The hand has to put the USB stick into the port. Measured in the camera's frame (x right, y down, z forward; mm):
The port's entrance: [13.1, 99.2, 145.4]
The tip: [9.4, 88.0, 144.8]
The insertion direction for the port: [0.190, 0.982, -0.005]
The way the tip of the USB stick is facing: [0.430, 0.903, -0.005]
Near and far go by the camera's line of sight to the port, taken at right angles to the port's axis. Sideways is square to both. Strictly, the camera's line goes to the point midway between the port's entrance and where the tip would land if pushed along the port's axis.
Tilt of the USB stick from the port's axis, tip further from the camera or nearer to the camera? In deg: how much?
nearer, 0.7 degrees

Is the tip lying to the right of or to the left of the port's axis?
left

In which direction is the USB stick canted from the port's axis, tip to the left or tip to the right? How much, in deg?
right, 14.5 degrees
